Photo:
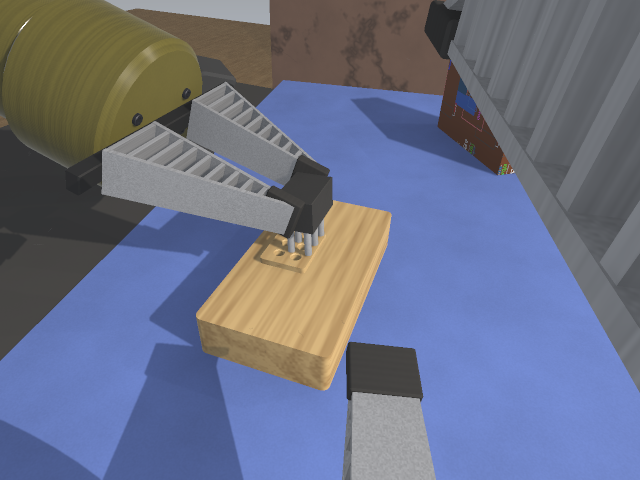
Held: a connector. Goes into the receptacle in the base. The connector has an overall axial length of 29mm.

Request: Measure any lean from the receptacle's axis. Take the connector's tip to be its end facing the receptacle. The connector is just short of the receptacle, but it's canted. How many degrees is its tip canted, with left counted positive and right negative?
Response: -3°
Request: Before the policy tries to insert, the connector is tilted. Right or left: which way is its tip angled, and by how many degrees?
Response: Right, 3 degrees
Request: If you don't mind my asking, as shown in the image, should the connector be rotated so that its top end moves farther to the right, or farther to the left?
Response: Its top end should move 3° farther to the right.
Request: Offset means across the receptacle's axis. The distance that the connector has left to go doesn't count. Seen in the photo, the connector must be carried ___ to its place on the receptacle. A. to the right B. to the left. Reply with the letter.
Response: B
